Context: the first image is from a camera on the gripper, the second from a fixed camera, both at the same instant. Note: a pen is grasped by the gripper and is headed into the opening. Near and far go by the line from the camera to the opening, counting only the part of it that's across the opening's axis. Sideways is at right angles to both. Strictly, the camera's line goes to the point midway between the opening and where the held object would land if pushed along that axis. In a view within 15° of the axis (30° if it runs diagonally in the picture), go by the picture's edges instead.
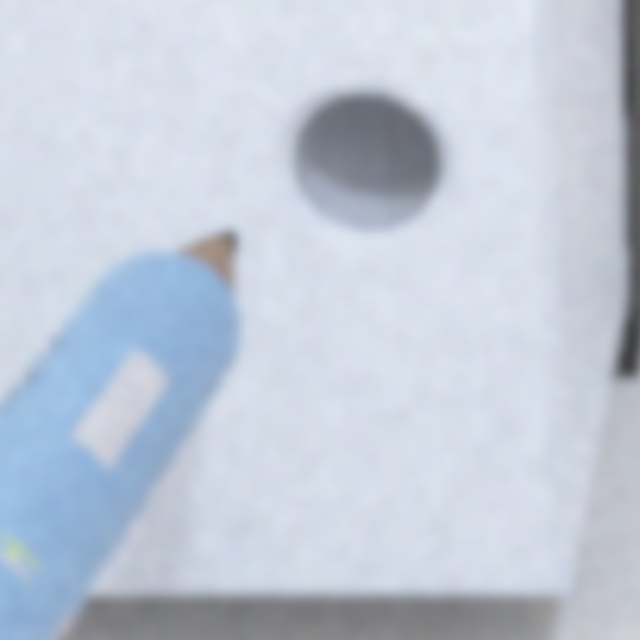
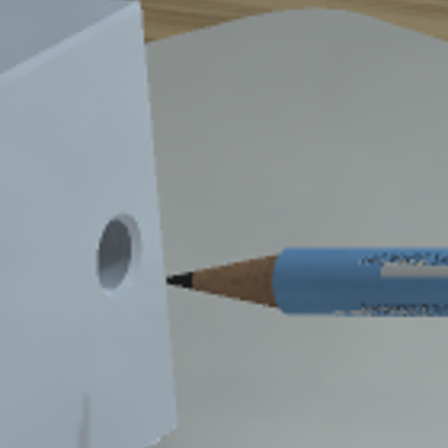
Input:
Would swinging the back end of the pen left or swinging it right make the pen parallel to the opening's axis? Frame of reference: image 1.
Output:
Right
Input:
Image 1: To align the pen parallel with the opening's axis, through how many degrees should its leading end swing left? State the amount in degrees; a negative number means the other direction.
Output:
3
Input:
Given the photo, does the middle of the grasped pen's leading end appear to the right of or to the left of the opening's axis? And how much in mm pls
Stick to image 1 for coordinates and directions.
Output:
Left, 5.4 mm
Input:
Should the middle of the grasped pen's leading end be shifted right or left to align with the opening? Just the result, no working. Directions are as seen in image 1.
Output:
Right
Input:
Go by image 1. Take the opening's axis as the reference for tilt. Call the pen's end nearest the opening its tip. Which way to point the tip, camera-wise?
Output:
Toward the camera.
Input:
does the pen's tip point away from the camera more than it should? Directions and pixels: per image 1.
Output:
yes
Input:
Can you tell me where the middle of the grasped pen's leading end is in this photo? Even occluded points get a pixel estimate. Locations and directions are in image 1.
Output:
[230, 235]
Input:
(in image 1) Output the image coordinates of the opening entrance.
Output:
[364, 169]
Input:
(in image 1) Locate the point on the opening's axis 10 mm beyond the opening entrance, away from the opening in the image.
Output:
[337, 233]
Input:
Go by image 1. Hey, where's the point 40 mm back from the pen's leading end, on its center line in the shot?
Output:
[53, 478]
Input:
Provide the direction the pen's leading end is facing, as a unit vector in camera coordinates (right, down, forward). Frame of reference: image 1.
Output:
[0.00, -0.16, 0.99]
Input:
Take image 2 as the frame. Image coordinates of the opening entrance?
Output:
[119, 255]
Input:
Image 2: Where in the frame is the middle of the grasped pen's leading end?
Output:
[167, 280]
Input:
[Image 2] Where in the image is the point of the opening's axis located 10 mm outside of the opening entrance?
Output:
[187, 264]
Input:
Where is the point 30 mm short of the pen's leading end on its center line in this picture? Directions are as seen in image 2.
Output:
[379, 281]
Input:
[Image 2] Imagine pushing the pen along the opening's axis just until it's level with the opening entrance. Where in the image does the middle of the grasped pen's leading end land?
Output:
[95, 271]
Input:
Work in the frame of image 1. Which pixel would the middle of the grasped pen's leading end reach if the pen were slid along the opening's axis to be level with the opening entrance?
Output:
[264, 167]
